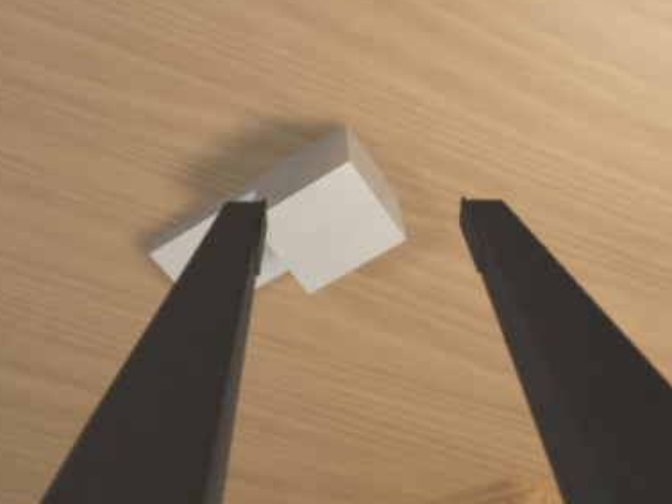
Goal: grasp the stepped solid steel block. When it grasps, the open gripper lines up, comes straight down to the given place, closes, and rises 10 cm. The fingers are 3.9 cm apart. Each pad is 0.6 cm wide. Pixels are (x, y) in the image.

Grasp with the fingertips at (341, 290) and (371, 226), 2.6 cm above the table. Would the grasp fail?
Yes
